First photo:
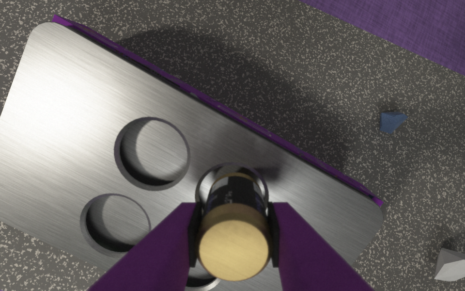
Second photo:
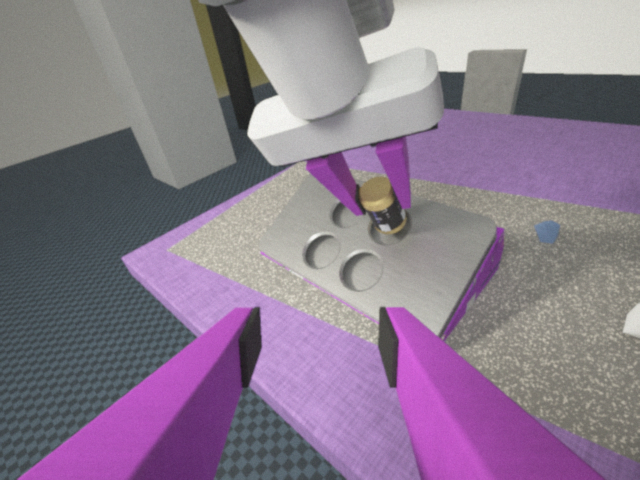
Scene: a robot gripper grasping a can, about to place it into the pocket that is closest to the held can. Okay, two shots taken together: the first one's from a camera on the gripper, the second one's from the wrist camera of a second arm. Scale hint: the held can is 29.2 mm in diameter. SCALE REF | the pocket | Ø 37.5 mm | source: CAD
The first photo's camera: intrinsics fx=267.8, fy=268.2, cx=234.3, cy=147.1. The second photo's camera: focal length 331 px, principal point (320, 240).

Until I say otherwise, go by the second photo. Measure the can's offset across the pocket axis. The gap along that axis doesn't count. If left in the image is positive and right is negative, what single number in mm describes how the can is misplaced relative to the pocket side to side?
-3 mm
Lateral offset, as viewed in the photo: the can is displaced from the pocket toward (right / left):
Right
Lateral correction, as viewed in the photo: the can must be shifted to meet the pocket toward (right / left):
Left
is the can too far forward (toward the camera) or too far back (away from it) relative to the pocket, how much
too far back, 1 mm
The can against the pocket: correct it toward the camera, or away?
toward the camera
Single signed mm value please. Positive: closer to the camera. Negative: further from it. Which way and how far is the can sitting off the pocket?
-1
